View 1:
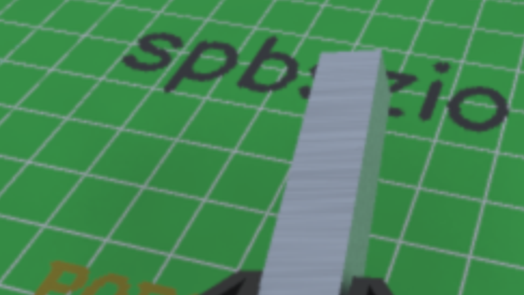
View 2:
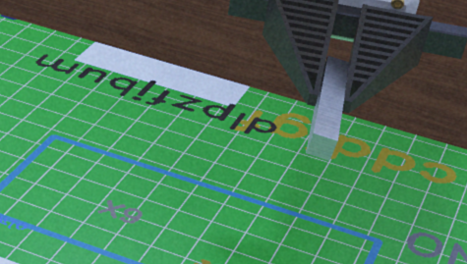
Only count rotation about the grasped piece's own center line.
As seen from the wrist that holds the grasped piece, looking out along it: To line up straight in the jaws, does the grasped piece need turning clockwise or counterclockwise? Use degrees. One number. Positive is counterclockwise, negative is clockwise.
-7
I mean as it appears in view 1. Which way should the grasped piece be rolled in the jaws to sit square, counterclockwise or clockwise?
Clockwise
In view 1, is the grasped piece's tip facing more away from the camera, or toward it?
Away
